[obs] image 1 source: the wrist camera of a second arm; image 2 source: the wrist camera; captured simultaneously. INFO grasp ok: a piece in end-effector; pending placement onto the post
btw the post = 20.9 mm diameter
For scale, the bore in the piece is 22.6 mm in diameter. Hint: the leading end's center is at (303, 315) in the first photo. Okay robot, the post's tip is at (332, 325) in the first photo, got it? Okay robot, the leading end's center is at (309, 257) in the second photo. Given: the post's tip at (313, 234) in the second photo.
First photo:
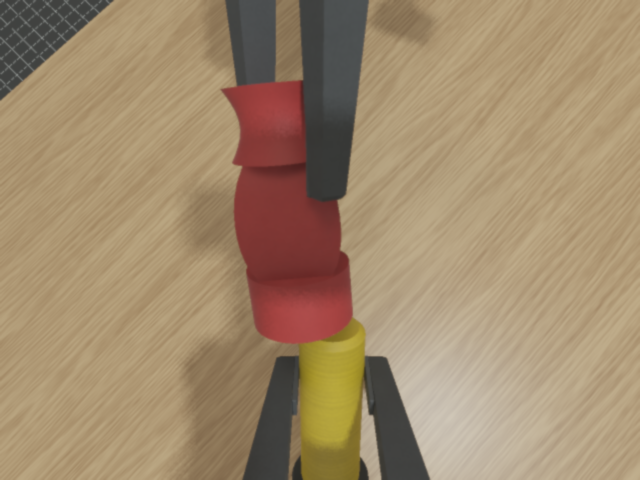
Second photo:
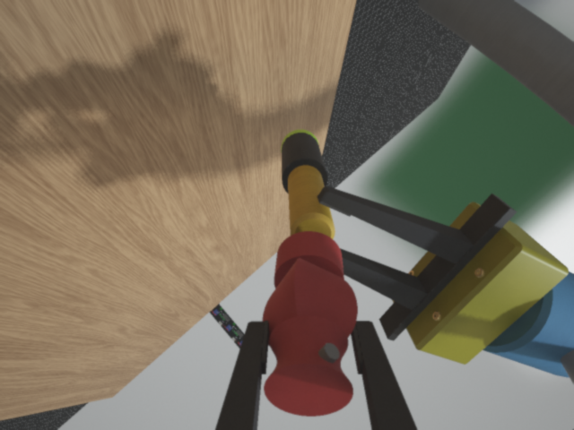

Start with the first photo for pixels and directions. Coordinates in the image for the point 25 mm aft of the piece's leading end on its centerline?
(294, 236)

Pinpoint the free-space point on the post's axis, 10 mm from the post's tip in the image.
(332, 297)

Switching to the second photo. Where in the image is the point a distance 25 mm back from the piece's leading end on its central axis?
(308, 296)

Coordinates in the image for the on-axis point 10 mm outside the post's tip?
(314, 246)

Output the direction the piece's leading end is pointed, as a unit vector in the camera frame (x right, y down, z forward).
[0.06, -0.53, 0.85]

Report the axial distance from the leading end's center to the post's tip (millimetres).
5

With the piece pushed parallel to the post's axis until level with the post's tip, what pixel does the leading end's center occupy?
(308, 250)

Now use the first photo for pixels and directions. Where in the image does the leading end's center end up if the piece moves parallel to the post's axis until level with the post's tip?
(304, 330)

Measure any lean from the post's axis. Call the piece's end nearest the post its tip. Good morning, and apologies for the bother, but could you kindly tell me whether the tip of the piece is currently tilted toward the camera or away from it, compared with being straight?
Toward

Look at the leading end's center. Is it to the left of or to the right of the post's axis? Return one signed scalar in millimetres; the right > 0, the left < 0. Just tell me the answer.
-9

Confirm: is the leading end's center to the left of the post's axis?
Yes

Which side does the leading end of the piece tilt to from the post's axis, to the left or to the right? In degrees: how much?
5° right

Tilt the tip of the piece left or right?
Left

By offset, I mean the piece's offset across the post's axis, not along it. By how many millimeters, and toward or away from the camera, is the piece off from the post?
3 mm toward the camera.

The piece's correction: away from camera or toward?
Away from the camera.

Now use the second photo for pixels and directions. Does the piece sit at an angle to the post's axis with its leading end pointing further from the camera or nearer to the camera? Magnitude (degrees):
3° nearer

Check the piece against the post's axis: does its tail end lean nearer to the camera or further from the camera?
Further

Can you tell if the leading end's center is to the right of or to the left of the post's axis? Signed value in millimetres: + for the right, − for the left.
-3

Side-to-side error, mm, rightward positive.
-3 mm
